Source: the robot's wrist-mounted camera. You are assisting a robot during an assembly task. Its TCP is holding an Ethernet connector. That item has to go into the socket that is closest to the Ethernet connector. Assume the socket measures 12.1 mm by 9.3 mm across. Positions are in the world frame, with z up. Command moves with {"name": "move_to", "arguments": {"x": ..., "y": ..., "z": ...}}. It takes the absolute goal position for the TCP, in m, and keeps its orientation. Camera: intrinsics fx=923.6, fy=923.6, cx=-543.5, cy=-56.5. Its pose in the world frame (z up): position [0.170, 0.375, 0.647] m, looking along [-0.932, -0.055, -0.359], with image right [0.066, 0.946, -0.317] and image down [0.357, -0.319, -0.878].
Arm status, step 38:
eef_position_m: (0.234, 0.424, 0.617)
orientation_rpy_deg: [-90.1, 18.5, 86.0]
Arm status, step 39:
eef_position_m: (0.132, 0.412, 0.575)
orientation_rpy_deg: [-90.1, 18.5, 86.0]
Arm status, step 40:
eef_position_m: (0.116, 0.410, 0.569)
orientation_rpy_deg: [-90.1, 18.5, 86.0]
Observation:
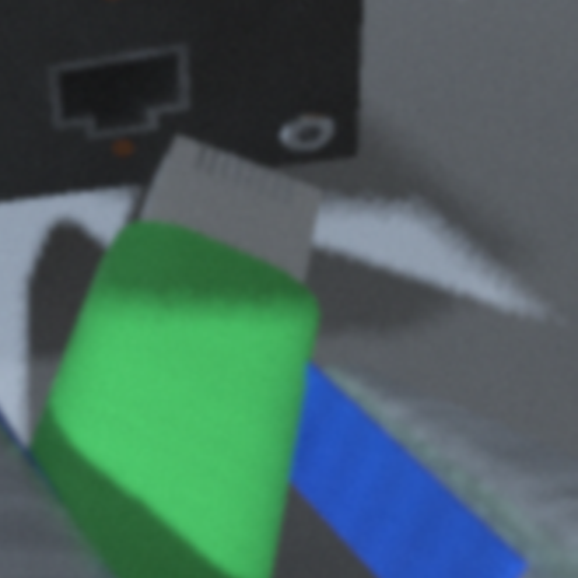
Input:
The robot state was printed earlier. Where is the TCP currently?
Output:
(0.116, 0.410, 0.569)
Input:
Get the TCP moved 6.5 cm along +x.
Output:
{"name": "move_to", "arguments": {"x": 0.181, "y": 0.410, "z": 0.569}}
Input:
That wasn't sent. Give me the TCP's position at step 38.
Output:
(0.234, 0.424, 0.617)
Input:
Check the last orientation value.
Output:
[-90.1, 18.5, 86.0]
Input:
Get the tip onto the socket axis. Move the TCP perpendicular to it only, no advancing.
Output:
{"name": "move_to", "arguments": {"x": 0.115, "y": 0.406, "z": 0.572}}
